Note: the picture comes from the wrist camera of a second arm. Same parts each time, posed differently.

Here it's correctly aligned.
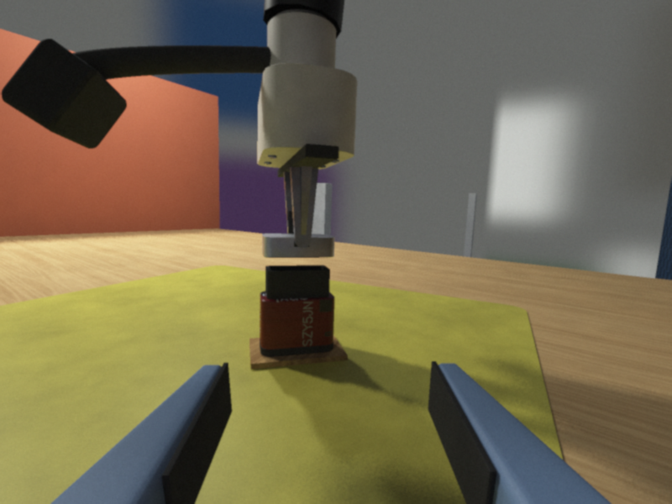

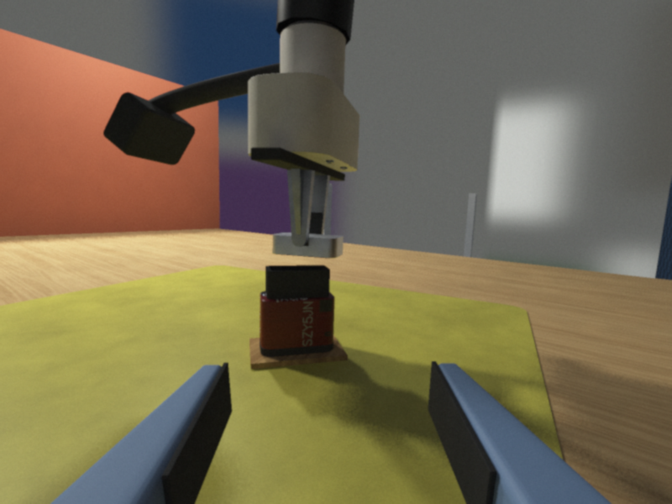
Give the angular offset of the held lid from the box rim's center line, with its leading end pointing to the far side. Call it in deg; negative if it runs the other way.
0.0
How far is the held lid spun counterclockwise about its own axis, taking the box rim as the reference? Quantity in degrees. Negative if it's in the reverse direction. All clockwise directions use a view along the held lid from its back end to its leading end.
-30.8
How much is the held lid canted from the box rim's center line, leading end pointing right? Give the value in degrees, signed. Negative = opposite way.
0.0
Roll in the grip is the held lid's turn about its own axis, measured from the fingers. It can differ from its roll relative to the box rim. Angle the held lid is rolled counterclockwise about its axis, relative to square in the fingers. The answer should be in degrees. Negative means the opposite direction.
0.0
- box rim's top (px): (297, 267)
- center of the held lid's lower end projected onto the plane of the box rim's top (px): (307, 265)

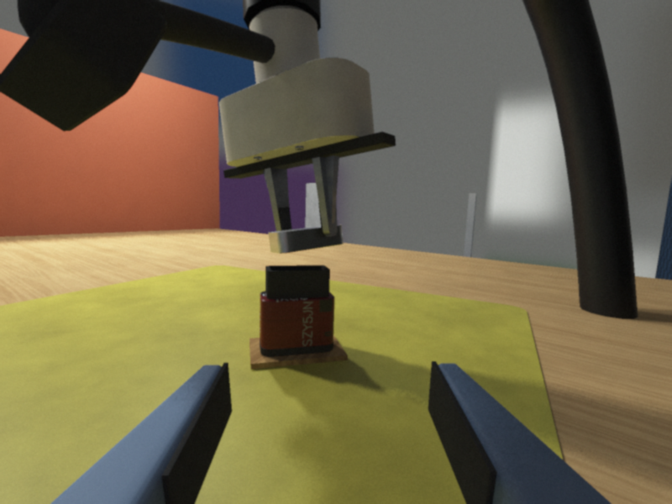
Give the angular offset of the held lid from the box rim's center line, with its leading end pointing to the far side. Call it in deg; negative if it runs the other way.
-2.2
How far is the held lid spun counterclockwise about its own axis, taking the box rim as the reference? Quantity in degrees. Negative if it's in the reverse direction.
14.5
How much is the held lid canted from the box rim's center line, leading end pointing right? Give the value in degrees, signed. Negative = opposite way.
7.4
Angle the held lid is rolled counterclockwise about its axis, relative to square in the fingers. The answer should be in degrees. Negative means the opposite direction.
-26.7
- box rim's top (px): (297, 267)
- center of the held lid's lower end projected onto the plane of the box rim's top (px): (307, 267)

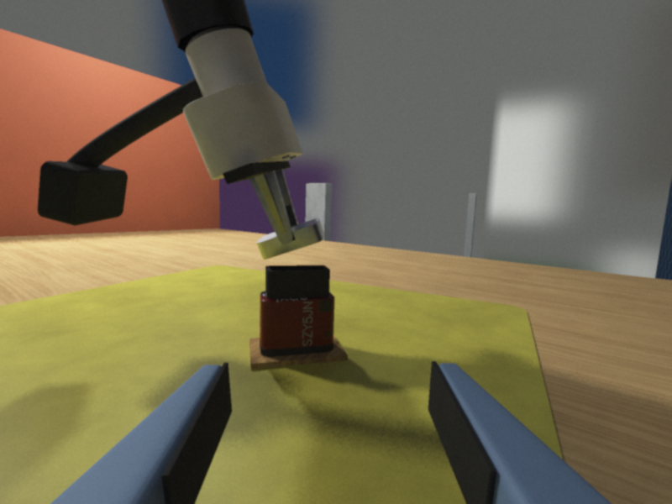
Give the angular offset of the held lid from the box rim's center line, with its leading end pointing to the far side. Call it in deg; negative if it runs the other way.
5.2
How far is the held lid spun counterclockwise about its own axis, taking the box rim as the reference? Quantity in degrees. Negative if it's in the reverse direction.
-16.9
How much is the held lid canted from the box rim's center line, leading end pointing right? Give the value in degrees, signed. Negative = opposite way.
21.1
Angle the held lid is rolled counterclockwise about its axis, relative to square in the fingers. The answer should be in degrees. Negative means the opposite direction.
0.0
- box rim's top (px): (297, 267)
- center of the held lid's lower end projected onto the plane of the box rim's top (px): (294, 261)

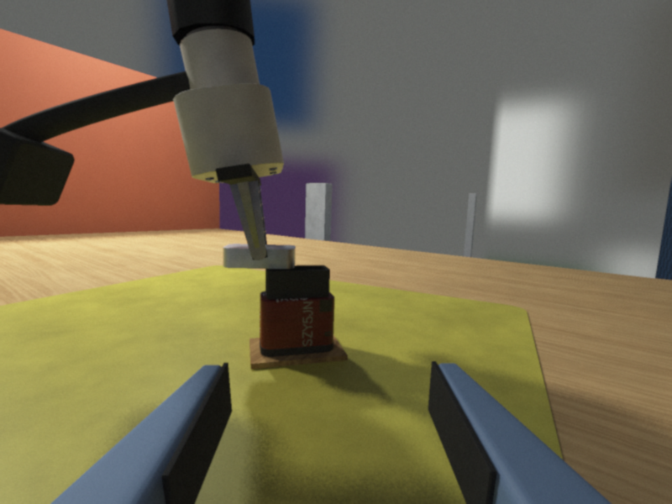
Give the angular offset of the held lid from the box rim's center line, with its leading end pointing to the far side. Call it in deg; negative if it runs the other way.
0.0
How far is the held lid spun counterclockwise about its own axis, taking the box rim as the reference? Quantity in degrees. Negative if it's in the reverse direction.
-10.8
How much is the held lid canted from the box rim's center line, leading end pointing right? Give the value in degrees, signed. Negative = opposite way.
0.0
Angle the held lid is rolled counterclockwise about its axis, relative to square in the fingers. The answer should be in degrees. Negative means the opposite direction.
-6.0
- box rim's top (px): (297, 267)
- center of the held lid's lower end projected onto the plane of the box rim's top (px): (260, 265)
